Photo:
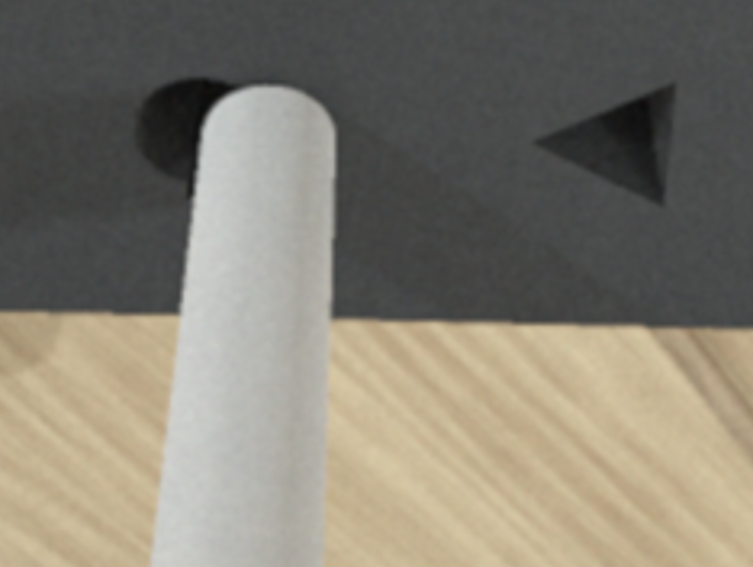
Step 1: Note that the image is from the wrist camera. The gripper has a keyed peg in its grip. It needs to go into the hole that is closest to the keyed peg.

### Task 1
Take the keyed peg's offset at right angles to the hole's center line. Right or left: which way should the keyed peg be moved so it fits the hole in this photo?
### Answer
left

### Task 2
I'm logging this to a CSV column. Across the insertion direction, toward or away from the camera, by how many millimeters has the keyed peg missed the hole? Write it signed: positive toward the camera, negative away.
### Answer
1

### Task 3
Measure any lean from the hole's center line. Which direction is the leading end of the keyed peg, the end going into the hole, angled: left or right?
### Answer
left

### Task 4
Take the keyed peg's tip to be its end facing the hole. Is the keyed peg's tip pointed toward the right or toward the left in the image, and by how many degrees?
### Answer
Toward the left, 2°
